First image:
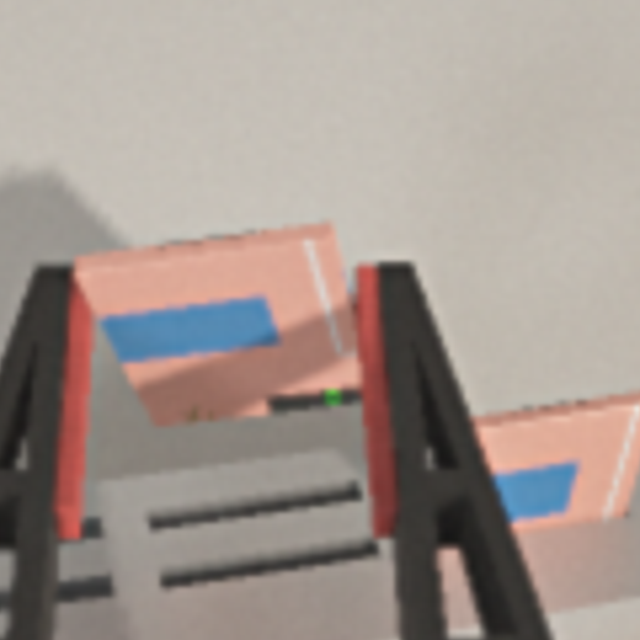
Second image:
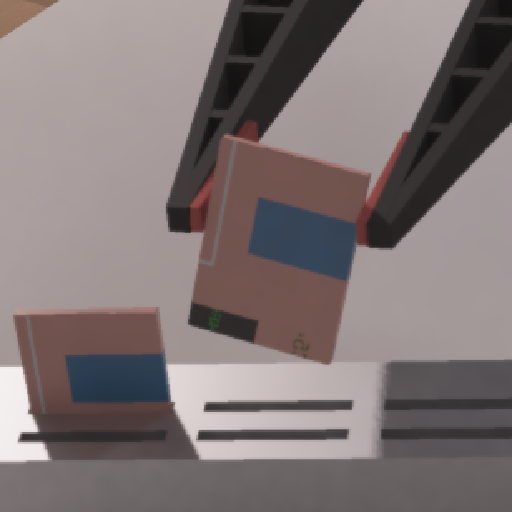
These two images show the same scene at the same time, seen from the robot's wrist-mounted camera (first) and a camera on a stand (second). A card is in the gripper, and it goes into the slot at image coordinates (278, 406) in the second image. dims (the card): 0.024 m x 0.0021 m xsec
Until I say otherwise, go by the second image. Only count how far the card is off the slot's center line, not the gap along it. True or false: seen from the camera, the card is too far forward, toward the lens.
True
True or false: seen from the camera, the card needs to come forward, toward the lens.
False
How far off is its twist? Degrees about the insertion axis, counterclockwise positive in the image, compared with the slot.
-11
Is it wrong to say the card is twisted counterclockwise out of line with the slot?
Yes
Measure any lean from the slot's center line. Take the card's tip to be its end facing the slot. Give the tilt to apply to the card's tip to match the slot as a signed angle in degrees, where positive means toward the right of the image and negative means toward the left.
+16°
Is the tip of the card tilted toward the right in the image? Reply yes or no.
no
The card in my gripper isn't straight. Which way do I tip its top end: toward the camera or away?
Toward the camera.
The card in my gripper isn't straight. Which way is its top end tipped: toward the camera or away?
Away from the camera.
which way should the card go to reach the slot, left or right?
right
